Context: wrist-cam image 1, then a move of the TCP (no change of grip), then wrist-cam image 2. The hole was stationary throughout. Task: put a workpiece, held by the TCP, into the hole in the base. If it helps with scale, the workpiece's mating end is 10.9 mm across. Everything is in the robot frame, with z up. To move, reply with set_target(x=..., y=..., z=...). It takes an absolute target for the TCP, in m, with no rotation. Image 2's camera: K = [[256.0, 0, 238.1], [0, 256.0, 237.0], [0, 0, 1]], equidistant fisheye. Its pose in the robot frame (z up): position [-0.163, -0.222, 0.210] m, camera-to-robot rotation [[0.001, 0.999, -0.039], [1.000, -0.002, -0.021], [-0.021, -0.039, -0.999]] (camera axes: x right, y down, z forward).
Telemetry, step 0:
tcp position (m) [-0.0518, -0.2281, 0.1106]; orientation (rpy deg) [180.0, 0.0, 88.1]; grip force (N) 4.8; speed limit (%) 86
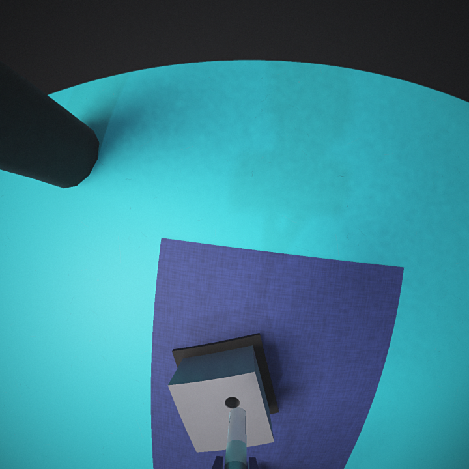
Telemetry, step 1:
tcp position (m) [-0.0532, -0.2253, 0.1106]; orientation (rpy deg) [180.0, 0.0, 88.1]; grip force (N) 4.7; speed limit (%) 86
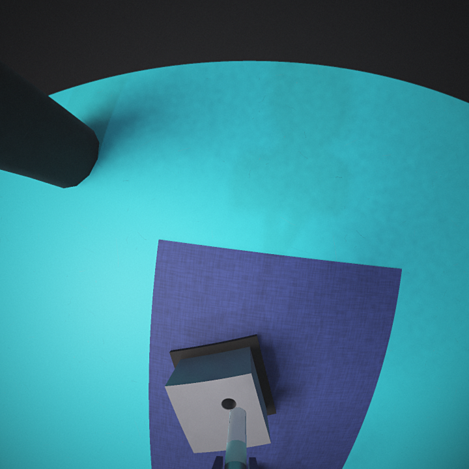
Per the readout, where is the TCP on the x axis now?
-0.0532

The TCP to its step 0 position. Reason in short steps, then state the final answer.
Now at [-0.0532, -0.2253, 0.1106]
Move by [0.0014, -0.0028, 0.0000]
x: -0.0532 + 0.0014 = -0.0518
y: -0.2253 - 0.0028 = -0.2281
z: 0.1106 + 0.0000 = 0.1106
Final answer: set_target(x=-0.0518, y=-0.2281, z=0.1106)

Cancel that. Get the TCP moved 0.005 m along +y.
set_target(x=-0.0532, y=-0.2203, z=0.1106)
